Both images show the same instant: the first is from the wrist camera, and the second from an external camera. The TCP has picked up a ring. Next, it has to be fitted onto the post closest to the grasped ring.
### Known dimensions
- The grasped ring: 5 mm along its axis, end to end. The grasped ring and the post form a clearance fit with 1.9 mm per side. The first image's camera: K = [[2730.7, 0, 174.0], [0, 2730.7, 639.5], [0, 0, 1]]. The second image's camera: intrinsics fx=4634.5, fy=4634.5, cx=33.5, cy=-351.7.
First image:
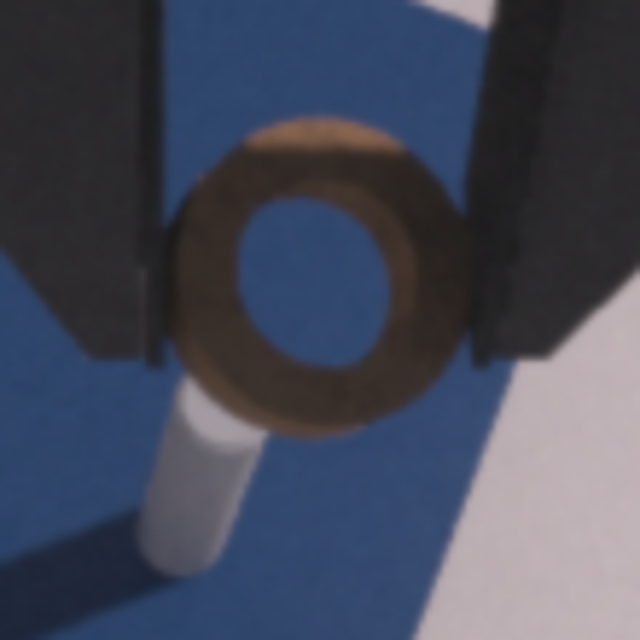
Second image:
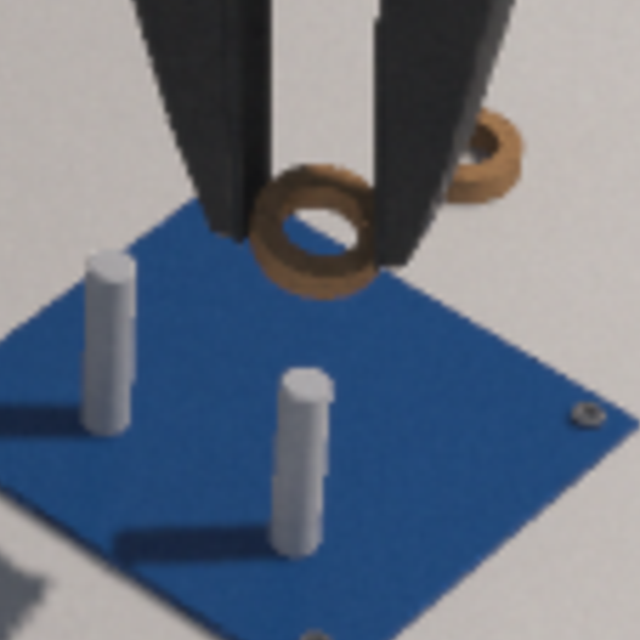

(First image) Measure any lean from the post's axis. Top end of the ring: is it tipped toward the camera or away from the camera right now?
toward
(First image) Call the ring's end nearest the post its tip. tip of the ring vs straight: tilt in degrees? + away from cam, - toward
+9°
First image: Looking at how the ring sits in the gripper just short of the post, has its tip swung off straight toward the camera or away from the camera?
Its tip has swung 9° away from the camera.
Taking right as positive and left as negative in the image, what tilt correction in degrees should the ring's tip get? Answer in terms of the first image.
12°
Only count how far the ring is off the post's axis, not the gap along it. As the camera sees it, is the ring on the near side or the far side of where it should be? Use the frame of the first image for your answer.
the near side
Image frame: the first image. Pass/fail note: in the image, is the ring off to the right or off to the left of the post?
Off to the right
